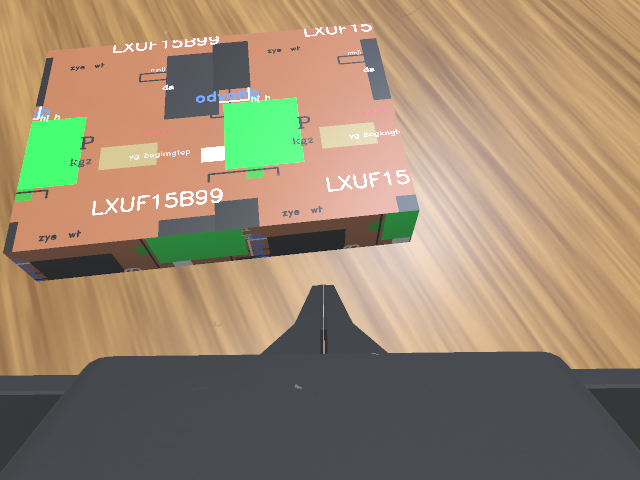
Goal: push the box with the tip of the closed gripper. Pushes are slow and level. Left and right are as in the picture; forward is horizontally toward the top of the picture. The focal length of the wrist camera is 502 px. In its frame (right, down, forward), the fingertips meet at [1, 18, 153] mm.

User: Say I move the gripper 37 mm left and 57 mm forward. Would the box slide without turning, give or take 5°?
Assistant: Yes.

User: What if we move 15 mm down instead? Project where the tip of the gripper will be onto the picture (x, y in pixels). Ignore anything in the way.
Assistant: [323, 316]
